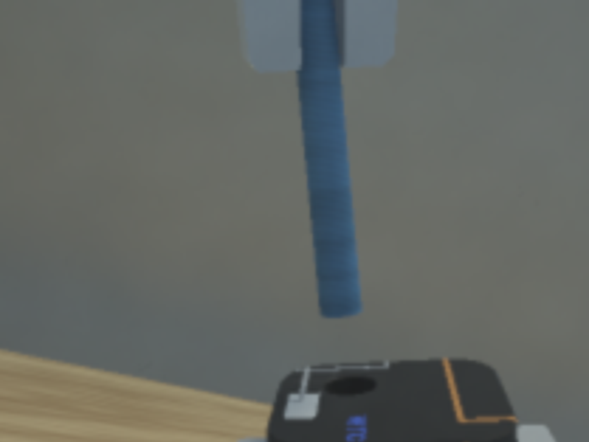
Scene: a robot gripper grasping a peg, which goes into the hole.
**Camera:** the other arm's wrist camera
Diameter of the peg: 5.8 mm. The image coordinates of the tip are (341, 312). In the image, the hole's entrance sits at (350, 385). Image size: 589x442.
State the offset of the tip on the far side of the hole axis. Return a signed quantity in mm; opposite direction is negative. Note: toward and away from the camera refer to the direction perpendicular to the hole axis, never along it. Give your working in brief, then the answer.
Tip at (341, 312), hole at (350, 385)
Gap along the axis ≈ 10.9 mm
Pushed straight in, it lands at (345, 389)
Its miss has a component of 4.3 px to the near side
Scale that way ≈ 2.59 px/mm
Offset = 4.3 / 2.59 = 1.7 mm
Final answer: -1.7

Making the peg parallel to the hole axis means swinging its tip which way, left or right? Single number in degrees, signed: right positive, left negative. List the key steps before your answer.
Tip at (341, 312)
30 mm back along its center line: (320, 89)
If it were straight, that would be at (327, 88)
The difference has a component of 6.9 px left
At about 7.66 px/mm, that's 6.9 / 7.66 = 0.9 mm
Its back end leans asin(0.9 / 30) = 2° that way, so its tip points right
Final answer: -2

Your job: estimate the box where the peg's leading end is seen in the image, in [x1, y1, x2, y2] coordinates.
[319, 307, 362, 317]

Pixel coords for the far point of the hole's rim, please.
(349, 375)

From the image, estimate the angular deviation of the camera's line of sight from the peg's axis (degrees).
76°

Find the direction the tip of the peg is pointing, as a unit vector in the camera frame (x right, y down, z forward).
[0.09, 0.99, 0.11]
